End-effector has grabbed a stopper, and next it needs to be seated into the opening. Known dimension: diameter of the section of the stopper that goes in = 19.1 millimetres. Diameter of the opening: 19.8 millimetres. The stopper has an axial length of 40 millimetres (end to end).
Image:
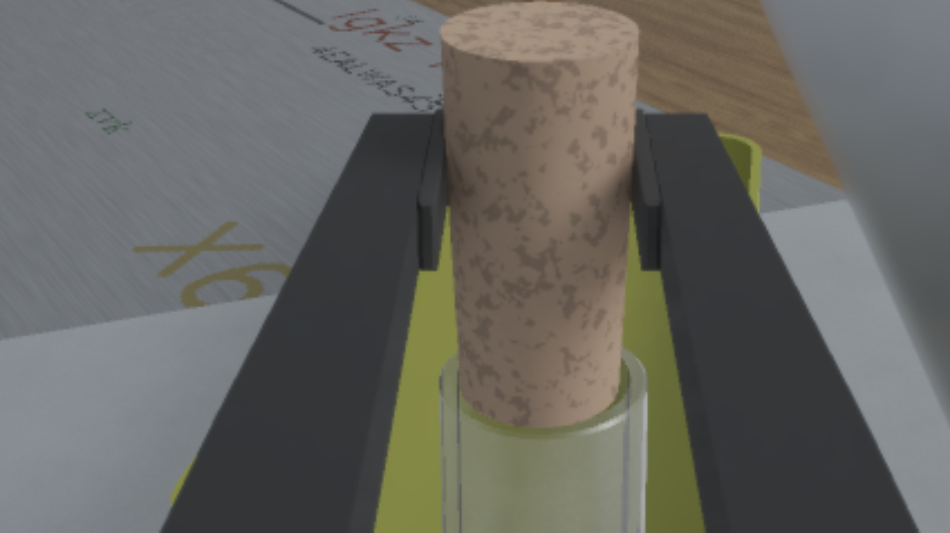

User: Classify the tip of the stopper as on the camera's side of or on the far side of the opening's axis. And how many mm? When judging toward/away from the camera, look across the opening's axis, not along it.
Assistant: camera's side, 6.1 mm

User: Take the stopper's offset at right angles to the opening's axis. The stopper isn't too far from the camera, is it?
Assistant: No, it isn't.
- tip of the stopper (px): [539, 382]
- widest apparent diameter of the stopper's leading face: 158 px
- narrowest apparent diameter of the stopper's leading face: 85 px
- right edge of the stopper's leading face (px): [618, 382]
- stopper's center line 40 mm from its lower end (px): [539, 33]
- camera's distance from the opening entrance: 16.9 cm
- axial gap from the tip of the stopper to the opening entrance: 2.9 mm
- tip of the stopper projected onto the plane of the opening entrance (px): [539, 406]
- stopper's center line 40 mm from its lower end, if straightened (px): [539, 33]
